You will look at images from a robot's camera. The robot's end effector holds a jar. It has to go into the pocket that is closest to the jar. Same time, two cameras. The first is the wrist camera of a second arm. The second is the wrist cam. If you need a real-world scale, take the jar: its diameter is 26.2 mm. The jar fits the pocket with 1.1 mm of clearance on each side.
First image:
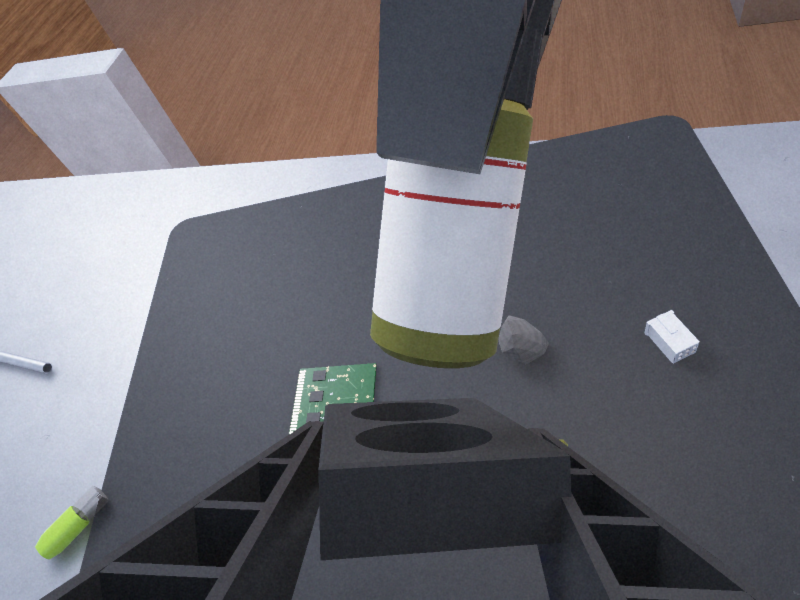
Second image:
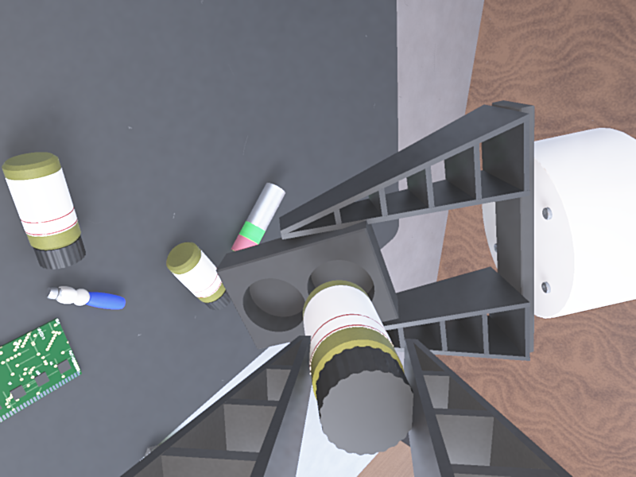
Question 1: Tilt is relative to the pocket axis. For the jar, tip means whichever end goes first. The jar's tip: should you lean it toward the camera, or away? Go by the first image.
toward
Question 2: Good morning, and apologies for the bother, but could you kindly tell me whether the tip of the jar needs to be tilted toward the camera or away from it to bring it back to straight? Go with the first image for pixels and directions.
Toward
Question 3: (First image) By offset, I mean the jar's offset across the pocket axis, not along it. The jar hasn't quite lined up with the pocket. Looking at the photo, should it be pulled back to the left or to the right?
It should be pulled back to the left.
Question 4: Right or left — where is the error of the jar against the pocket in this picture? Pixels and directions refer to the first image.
Right
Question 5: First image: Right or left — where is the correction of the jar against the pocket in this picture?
Left
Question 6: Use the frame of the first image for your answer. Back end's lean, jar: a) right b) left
a
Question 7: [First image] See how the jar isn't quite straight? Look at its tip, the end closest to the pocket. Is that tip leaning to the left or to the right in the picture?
Left
